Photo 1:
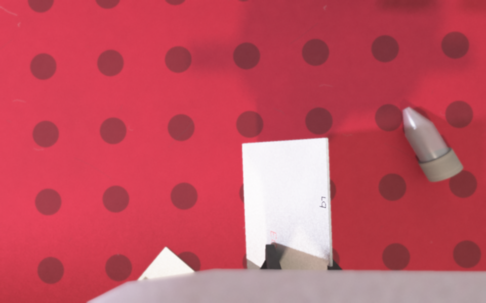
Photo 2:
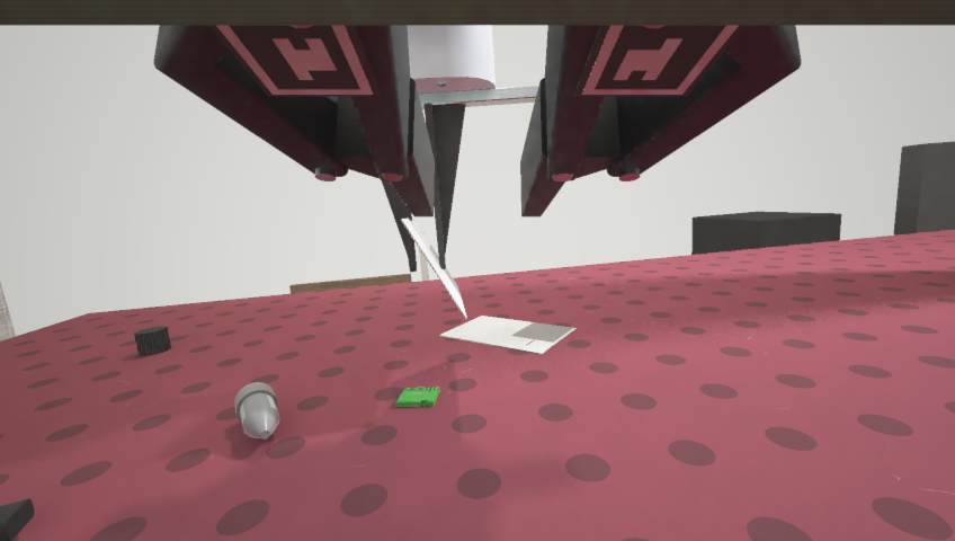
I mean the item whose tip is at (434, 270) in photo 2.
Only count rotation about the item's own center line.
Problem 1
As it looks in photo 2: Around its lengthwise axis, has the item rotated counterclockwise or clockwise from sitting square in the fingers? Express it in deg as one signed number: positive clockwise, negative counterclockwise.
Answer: -27
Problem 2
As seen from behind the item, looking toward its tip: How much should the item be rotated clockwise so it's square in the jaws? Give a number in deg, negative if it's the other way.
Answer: -27
